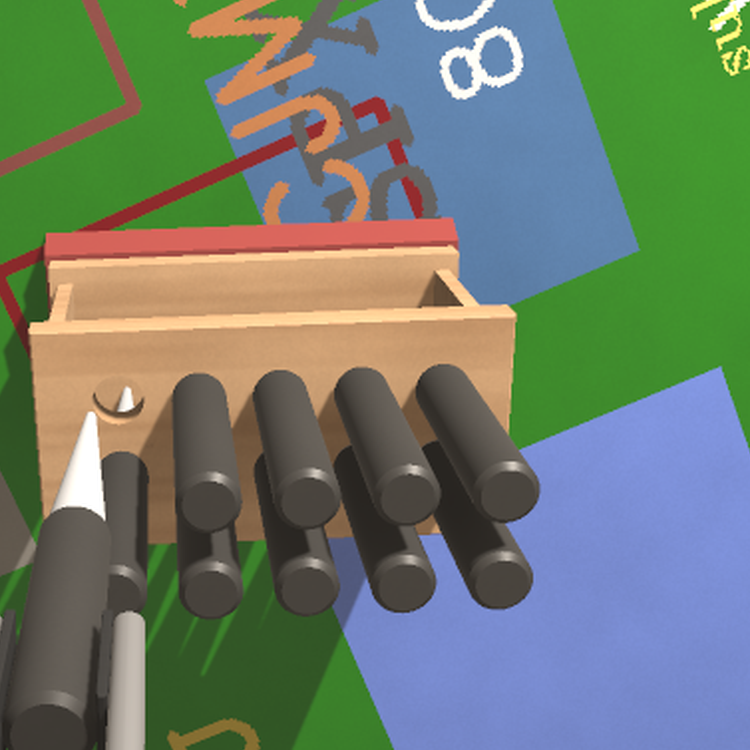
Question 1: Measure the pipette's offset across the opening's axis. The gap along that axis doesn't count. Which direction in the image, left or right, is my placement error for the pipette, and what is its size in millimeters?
Left, 4.5 mm
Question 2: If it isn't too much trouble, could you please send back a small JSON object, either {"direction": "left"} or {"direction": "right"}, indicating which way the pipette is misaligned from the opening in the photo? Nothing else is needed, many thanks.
{"direction": "left"}
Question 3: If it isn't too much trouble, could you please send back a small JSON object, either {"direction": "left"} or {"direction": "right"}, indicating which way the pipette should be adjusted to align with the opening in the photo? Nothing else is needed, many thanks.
{"direction": "right"}
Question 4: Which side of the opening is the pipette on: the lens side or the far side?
the lens side
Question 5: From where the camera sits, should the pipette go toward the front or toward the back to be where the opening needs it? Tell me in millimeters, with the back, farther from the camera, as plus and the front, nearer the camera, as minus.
+1.8 mm
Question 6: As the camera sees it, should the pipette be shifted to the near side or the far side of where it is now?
the far side
